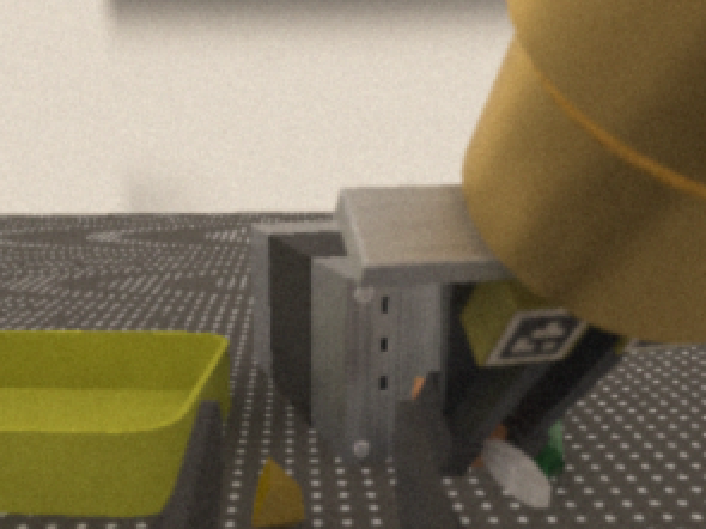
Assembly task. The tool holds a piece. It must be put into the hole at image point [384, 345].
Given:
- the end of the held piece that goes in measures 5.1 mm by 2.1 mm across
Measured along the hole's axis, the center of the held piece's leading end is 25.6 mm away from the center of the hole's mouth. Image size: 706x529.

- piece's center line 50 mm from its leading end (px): (496, 455)
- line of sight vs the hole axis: 28 degrees
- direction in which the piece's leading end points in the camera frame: [-0.25, -0.36, 0.90]

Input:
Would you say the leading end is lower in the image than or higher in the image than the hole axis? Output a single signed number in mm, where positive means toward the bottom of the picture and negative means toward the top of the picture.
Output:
5

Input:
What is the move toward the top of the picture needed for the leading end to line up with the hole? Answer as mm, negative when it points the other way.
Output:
5

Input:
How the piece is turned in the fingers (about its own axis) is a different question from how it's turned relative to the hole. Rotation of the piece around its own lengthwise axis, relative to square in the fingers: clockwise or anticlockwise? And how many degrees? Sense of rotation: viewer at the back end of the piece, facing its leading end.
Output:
Hard to tell from this view: probably between 26 degrees clockwise and 13 degrees anticlockwise. I'd look again from closer, or from another side.

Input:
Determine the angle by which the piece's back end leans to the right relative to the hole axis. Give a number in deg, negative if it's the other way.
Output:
-3

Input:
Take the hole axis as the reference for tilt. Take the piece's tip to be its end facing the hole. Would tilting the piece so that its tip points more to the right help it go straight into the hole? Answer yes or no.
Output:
no

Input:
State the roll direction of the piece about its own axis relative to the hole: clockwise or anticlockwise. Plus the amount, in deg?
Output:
Hard to tell from this view: probably between 25 degrees clockwise and 14 degrees anticlockwise. A closer look or another angle would help.
